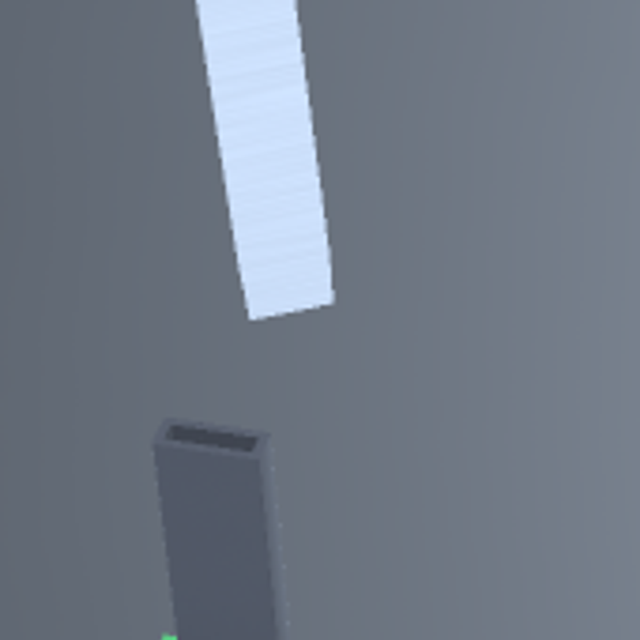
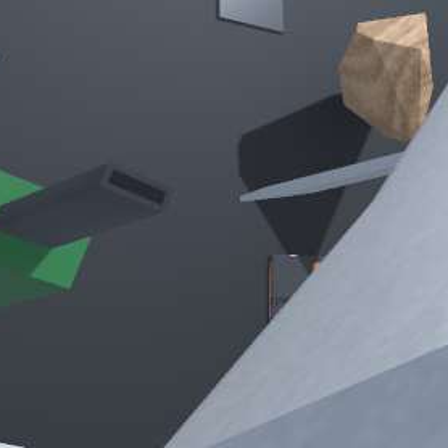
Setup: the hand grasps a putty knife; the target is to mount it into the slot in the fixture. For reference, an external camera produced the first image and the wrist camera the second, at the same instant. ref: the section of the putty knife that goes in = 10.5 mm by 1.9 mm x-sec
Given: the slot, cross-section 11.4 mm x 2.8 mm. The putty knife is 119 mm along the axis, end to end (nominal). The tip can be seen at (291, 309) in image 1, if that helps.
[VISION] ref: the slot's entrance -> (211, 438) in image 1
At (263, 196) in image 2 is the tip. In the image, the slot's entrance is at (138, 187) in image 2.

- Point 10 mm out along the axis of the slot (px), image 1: (204, 373)
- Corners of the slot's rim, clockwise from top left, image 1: (170, 424), (258, 437), (251, 452), (163, 438)
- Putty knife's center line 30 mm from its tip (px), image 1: (260, 101)
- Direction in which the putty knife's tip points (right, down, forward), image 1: [0.12, 0.62, 0.77]
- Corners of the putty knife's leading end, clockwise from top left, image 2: (240, 196), (285, 191), (286, 196), (240, 201)
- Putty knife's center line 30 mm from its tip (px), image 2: (371, 169)
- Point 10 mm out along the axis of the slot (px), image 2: (168, 176)
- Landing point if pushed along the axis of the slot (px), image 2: (191, 218)
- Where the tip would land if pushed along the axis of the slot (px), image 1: (304, 461)
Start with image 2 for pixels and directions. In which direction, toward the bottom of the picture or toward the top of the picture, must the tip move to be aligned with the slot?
Up
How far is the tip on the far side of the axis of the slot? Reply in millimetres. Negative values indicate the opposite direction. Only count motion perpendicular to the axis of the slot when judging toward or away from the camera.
8.7
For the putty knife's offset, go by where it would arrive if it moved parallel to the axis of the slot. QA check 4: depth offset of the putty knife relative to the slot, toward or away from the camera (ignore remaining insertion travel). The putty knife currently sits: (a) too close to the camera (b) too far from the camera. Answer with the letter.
b
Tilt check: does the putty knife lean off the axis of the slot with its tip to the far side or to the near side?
Far side
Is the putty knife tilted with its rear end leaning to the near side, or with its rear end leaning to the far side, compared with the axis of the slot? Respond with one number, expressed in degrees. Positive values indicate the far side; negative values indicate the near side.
-3.3
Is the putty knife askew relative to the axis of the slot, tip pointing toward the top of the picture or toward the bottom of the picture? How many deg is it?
Up, 1.8 degrees
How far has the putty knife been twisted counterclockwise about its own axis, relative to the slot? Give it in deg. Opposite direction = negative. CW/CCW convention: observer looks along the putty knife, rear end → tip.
27.5
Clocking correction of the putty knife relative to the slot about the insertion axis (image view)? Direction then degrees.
CW 27.5 deg
